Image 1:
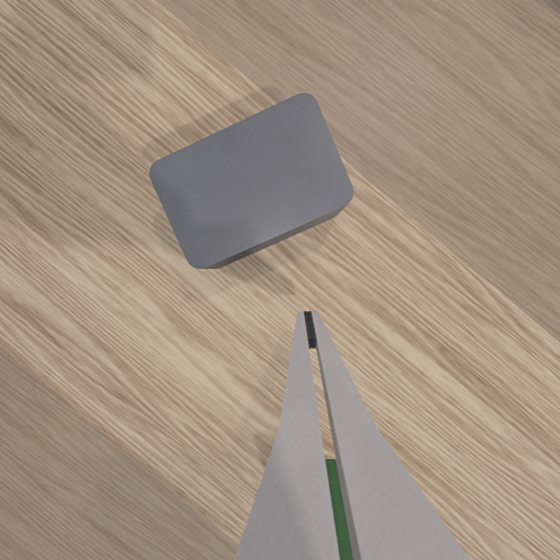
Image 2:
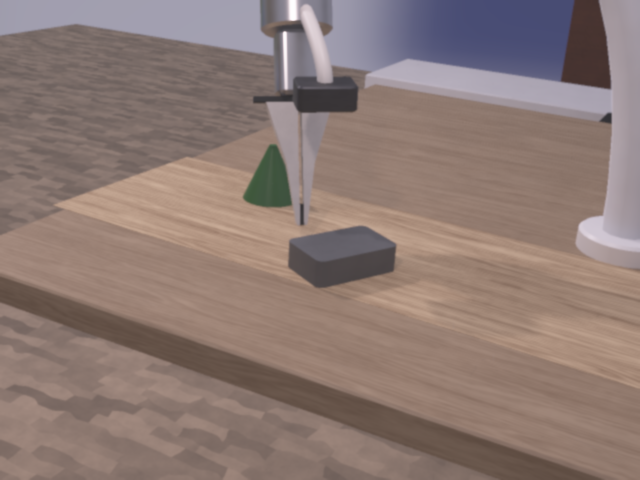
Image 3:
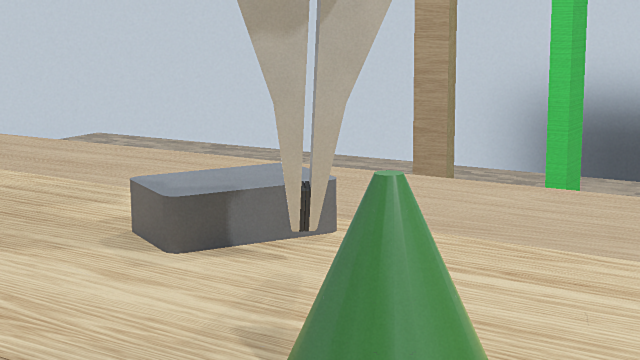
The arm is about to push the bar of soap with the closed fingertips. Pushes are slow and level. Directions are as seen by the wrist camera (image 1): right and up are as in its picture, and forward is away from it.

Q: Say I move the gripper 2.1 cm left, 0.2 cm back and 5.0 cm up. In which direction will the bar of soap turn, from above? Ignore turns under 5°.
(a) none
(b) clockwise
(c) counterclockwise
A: a
